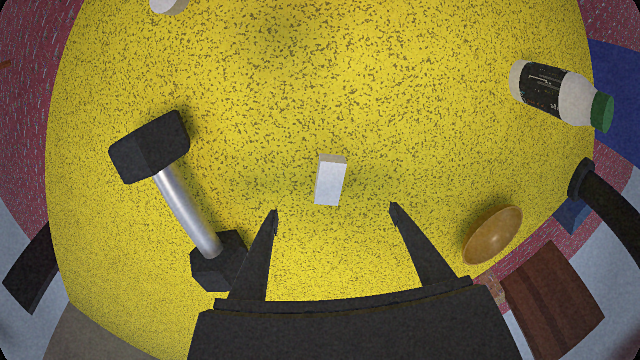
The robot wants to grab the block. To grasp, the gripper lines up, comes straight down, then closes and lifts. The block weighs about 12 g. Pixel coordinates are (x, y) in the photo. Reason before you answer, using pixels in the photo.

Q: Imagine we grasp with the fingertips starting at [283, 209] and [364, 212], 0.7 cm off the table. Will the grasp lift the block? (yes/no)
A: Way in: clear.
Between the pads: nothing. They close 0.8 cm to the side of it.
Answer: no
